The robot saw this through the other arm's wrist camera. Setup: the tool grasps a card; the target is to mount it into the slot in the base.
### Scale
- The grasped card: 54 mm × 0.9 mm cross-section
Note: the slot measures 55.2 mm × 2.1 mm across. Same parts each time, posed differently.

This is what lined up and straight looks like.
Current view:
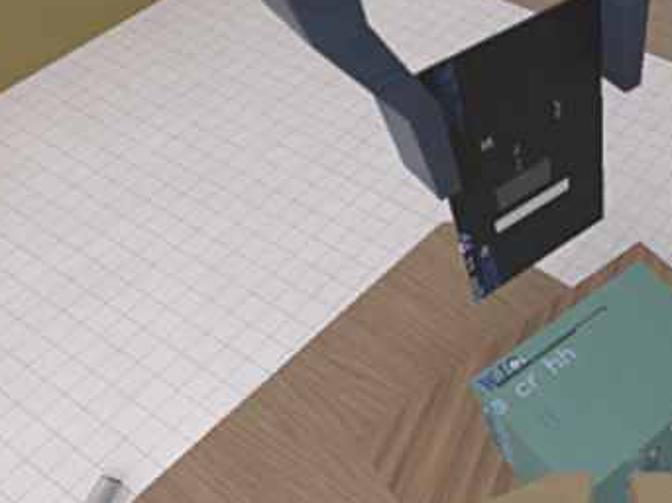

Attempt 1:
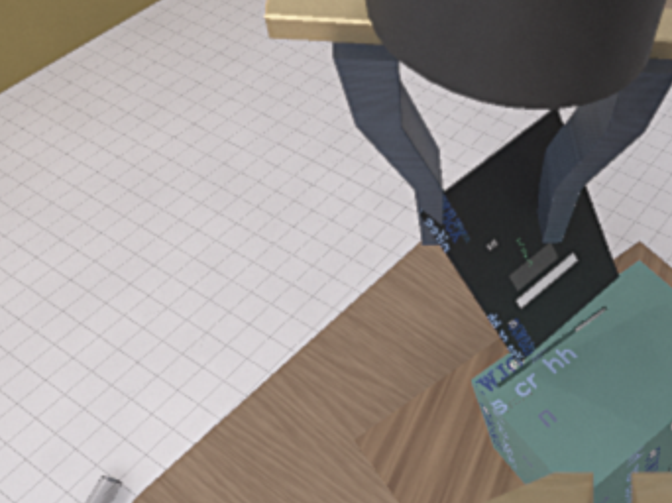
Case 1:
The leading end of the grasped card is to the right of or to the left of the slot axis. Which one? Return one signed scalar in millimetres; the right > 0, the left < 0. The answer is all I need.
7.4
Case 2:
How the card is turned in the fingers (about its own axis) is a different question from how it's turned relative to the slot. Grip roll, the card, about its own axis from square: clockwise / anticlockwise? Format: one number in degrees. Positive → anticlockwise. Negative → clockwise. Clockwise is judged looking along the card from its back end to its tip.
28
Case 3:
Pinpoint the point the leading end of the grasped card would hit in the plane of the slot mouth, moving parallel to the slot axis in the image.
(570, 329)
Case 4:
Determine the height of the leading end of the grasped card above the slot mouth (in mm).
7.2

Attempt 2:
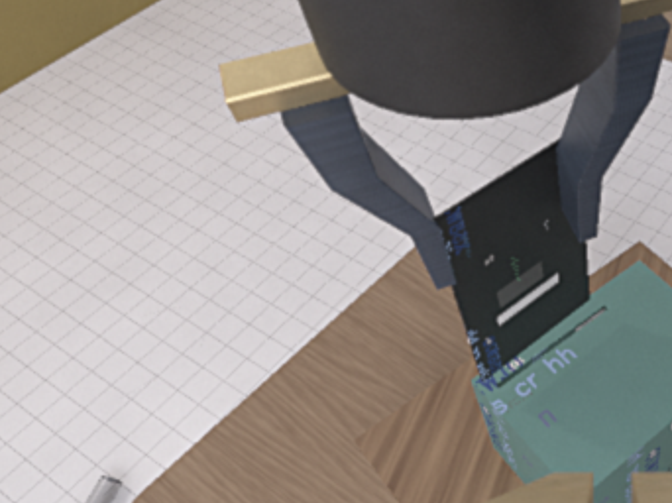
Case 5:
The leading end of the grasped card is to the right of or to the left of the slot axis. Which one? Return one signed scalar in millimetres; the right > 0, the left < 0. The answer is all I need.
-5.7
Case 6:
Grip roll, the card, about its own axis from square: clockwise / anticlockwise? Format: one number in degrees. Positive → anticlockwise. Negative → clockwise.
21
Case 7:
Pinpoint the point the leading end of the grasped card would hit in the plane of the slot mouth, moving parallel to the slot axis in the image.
(540, 352)
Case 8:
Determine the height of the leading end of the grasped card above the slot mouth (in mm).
10.0

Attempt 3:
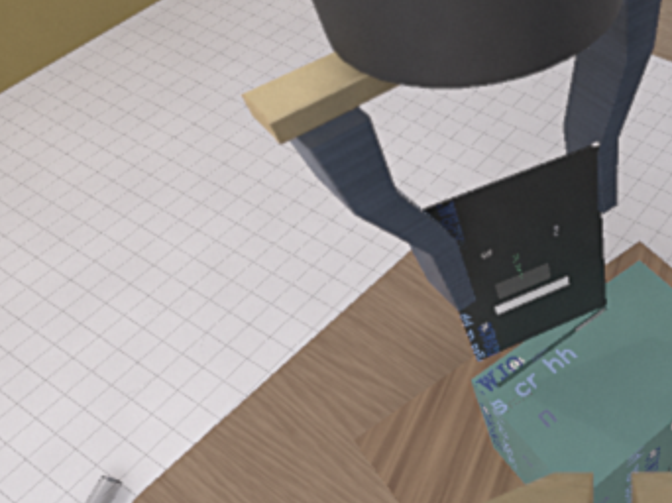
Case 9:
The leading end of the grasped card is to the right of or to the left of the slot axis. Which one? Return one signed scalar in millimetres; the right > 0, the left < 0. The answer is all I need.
-3.4
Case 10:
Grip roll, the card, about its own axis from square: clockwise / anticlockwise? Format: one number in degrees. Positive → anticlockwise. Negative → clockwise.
-15
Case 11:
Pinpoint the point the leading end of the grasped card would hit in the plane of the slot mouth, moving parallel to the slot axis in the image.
(545, 348)
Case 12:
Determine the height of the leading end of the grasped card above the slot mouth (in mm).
11.6

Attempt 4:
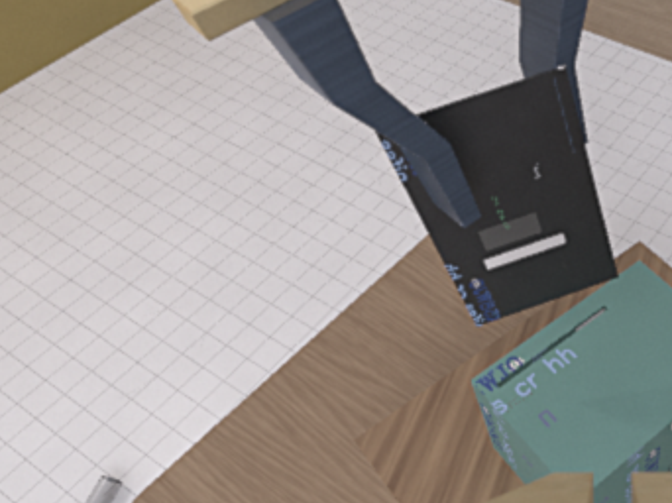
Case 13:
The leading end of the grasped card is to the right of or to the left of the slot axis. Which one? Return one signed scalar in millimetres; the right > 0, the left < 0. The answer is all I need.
0.0
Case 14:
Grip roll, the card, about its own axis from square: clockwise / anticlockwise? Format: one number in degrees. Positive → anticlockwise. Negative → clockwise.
-24
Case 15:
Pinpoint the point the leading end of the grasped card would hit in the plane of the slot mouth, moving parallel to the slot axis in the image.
(554, 346)
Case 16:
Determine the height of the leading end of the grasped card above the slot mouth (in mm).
30.5

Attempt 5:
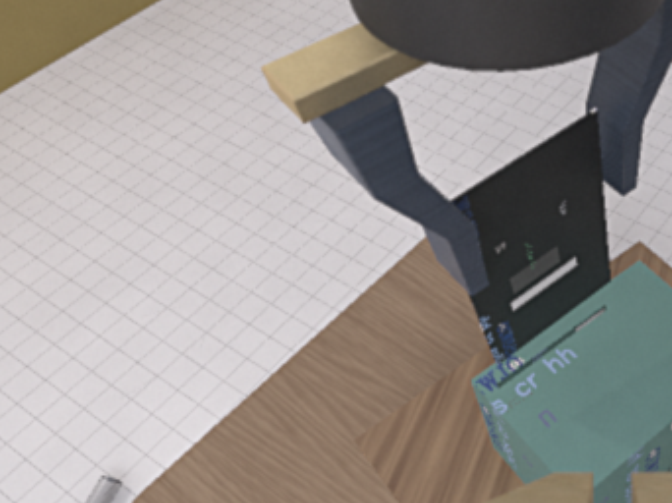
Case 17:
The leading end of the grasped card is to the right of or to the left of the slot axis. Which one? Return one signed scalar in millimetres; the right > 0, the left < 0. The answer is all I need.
1.8
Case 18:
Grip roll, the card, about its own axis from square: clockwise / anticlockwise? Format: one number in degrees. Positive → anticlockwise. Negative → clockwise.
-1
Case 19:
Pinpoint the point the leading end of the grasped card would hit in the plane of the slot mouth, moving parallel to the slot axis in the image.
(559, 350)
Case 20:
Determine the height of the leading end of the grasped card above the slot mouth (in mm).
20.6

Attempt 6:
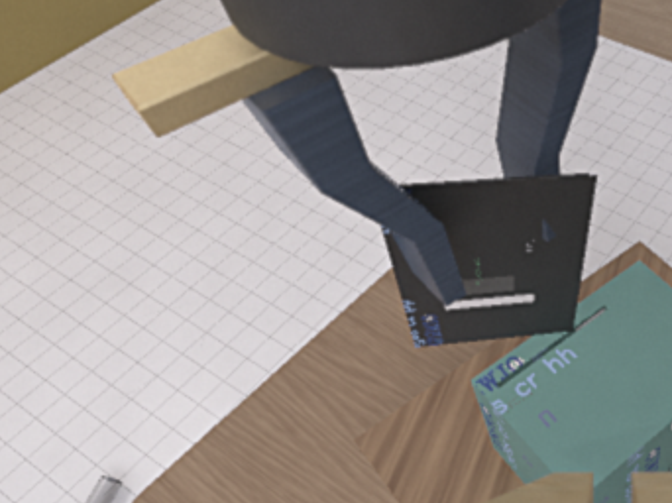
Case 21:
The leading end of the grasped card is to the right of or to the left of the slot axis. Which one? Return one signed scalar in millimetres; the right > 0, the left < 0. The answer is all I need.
-20.4
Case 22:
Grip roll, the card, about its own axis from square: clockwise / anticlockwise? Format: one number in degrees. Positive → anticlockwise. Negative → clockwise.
-32
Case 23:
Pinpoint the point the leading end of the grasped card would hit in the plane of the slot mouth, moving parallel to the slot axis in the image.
(507, 383)
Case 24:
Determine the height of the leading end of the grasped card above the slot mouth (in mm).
31.8

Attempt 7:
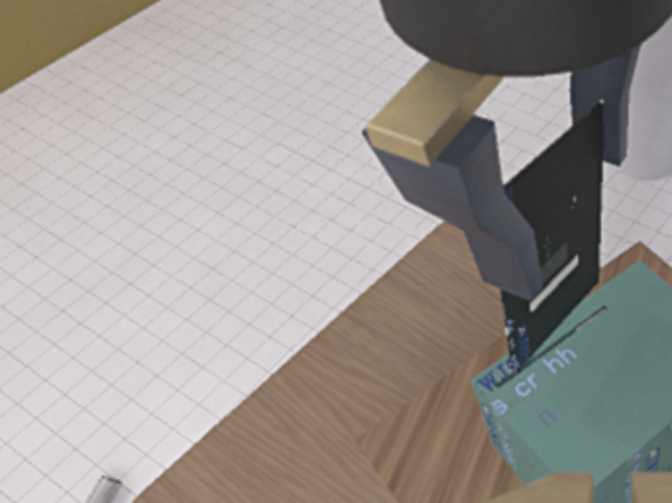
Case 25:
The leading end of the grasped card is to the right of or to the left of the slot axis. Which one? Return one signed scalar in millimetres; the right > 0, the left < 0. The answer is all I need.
2.5
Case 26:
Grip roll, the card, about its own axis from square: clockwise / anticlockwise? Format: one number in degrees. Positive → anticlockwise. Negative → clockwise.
-9
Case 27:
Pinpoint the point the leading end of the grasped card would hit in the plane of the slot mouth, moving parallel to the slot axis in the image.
(560, 347)
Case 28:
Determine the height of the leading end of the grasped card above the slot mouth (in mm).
15.2
